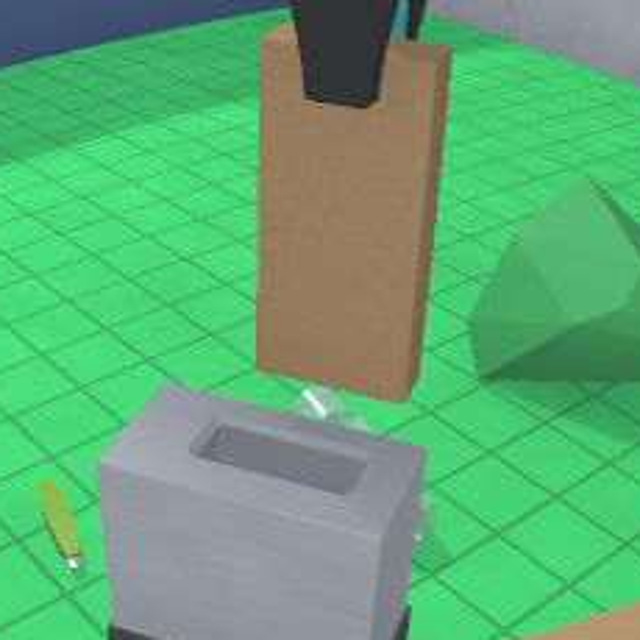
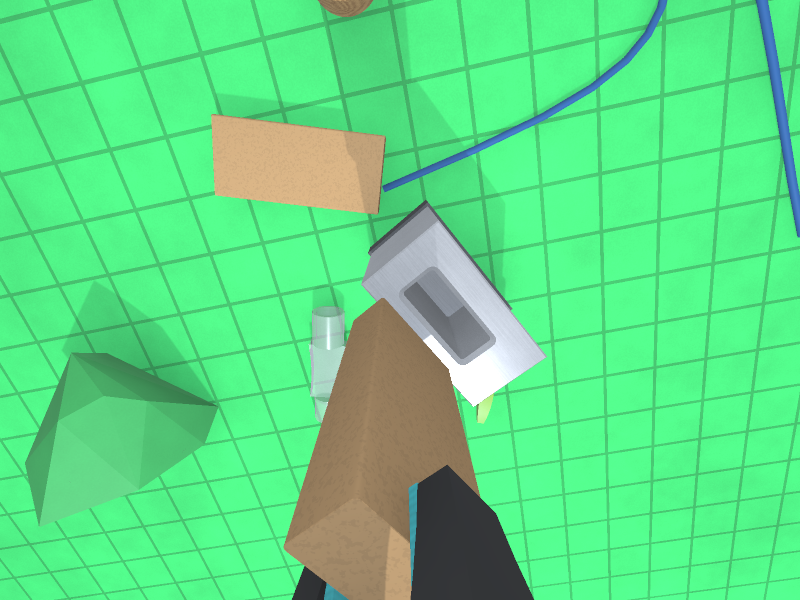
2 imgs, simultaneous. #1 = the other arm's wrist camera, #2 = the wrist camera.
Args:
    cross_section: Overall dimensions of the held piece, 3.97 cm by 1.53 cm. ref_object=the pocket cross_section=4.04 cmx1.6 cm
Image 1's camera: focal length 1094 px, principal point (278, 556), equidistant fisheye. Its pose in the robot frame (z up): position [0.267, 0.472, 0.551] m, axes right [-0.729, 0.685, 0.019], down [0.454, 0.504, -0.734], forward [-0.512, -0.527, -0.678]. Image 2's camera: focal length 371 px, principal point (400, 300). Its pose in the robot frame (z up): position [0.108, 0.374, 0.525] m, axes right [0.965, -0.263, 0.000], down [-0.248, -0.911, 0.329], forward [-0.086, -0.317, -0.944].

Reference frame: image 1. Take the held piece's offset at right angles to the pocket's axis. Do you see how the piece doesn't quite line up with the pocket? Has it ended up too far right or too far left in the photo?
It's ended up too far right.
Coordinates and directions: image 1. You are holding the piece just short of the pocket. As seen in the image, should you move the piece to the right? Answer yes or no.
No
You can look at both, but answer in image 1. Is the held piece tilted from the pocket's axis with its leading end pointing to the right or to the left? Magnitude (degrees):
0.0°
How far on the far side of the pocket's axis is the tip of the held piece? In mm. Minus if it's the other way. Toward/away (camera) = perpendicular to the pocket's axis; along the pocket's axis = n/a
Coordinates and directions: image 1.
14
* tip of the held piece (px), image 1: (337, 372)
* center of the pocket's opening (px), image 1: (279, 452)
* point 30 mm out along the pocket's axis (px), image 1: (282, 352)
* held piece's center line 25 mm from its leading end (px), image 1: (342, 287)
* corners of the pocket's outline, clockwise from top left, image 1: (220, 417), (365, 454), (344, 490), (194, 451)
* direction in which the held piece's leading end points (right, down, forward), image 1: [-0.02, 0.73, 0.68]
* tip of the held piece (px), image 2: (402, 346)
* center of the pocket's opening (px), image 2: (448, 318)
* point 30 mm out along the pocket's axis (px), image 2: (459, 351)
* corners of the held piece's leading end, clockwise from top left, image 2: (351, 321), (383, 296), (450, 370), (419, 392)
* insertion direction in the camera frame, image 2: [0.00, -0.33, 0.94]
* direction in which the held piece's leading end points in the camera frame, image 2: [0.00, -0.33, 0.94]
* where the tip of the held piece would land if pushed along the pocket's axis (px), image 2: (402, 329)
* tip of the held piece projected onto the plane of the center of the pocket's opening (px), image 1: (334, 422)
